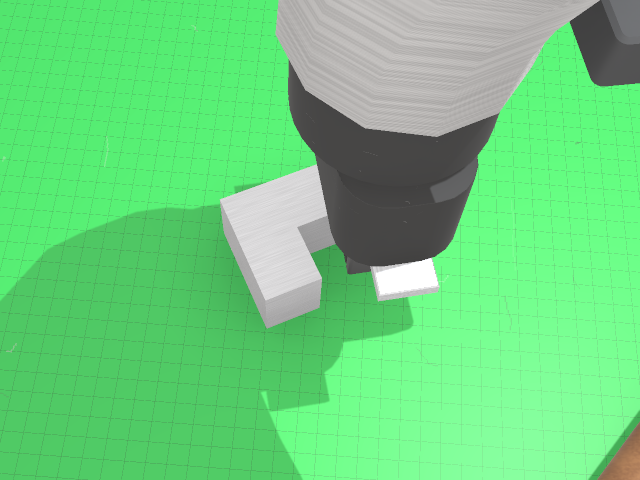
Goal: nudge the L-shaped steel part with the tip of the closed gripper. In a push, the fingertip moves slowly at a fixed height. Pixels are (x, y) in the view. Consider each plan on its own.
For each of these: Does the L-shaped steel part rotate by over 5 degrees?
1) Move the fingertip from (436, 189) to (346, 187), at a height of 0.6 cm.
Yes
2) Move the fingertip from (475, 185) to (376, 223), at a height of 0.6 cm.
No
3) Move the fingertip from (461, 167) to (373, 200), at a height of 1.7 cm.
No
